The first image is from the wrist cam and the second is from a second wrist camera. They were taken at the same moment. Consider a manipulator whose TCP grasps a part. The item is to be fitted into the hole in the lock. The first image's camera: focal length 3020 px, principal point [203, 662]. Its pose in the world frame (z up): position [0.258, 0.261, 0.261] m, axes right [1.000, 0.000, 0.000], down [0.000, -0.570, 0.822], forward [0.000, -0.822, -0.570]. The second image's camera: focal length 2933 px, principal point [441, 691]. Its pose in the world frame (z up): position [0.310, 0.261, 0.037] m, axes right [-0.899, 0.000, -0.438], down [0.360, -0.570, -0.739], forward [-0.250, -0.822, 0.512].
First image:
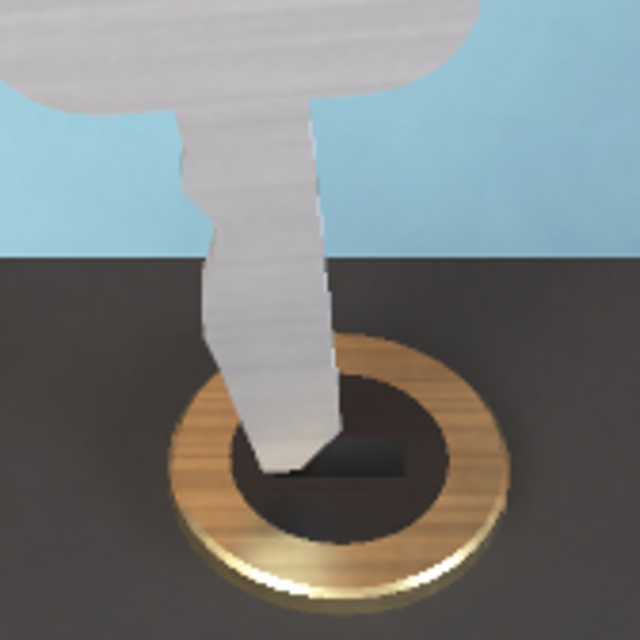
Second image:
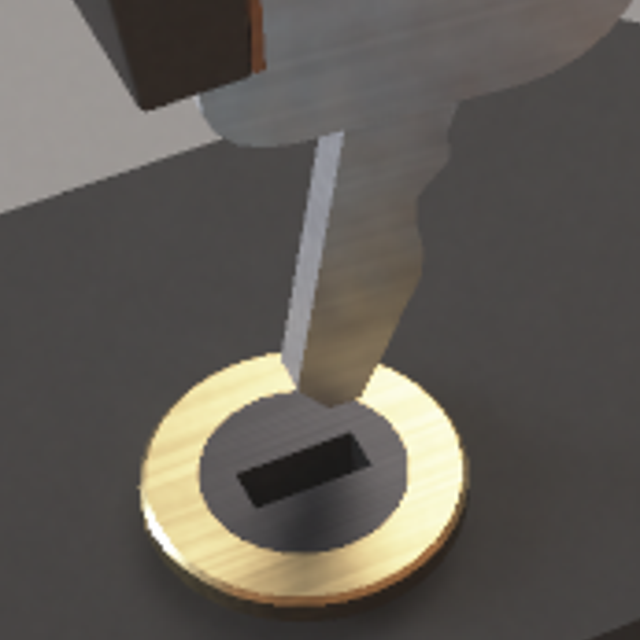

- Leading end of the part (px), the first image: [281, 456]
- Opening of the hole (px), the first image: [339, 457]
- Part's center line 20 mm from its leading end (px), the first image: [250, 196]
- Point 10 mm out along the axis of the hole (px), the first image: [345, 350]
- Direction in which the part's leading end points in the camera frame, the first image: [0.11, 0.66, 0.74]
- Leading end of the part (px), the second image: [337, 388]
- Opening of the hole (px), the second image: [303, 470]
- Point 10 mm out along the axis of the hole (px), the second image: [297, 366]
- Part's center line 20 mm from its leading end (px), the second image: [378, 181]
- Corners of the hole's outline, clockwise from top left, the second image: [235, 474], [351, 431], [372, 466], [255, 509]
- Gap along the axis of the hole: 3.4 mm
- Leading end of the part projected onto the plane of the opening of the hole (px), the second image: [338, 422]
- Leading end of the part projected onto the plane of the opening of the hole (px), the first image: [280, 491]
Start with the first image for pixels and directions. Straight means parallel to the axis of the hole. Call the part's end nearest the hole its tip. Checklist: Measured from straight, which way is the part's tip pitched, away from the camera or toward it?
The tip is pitched 7° toward the camera.
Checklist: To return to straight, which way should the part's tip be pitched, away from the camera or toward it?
The tip should be pitched 7° away from the camera.
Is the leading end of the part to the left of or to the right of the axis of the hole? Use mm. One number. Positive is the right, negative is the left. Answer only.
-3.5
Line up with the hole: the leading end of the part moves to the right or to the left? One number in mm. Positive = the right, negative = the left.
3.5
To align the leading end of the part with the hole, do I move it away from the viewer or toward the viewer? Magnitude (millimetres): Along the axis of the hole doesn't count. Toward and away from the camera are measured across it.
Away, 2.8 mm
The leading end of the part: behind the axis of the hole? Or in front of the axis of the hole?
In front
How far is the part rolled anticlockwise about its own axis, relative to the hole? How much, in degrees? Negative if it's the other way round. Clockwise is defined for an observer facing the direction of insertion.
0
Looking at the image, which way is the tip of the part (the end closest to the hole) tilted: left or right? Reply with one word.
right
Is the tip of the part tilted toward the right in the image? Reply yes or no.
yes
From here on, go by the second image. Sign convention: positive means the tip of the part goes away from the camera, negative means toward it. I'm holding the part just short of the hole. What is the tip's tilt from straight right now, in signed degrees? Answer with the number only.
4
